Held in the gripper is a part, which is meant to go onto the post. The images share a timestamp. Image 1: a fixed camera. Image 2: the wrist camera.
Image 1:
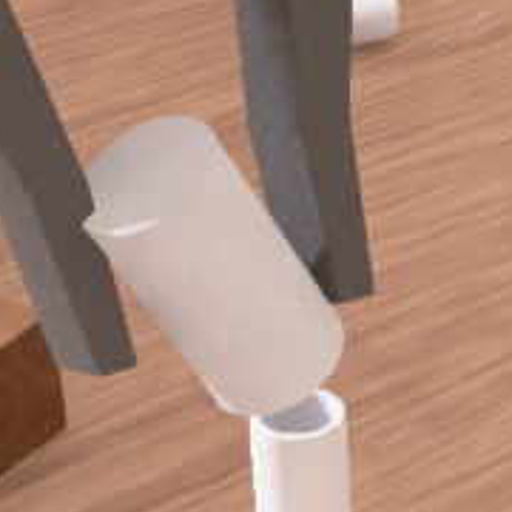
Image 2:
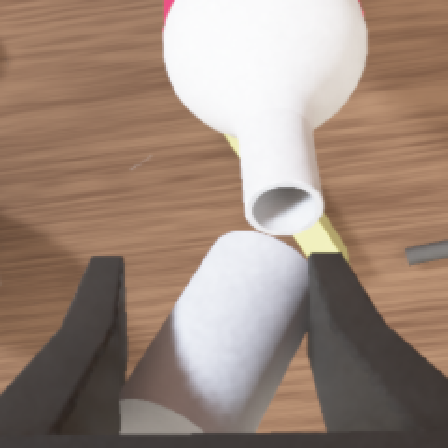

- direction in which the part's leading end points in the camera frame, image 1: [0.38, 0.53, 0.76]
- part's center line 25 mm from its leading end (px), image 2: [184, 416]
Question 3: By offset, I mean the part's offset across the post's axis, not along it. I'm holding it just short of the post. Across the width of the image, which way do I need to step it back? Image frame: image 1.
To the right.
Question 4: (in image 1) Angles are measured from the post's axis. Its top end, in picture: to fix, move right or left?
right
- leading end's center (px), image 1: [279, 360]
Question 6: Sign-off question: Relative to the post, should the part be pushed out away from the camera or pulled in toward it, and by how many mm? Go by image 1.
Out away from the camera, 4.1 mm
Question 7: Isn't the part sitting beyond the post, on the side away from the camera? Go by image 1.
No
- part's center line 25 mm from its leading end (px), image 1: [167, 207]
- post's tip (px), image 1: [297, 412]
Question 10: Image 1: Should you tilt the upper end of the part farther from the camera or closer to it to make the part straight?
farther
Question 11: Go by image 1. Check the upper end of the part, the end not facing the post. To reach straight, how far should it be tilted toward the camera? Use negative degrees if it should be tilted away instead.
-11.5°
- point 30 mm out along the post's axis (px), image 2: [305, 388]
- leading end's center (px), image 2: [265, 276]
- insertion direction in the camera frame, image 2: [0.01, -0.65, 0.76]
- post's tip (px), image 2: [284, 209]
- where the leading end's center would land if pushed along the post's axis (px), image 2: [260, 224]
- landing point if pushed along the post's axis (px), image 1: [284, 432]
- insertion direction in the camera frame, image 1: [-0.01, 0.76, 0.65]
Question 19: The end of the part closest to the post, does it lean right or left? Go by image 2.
It leans right.
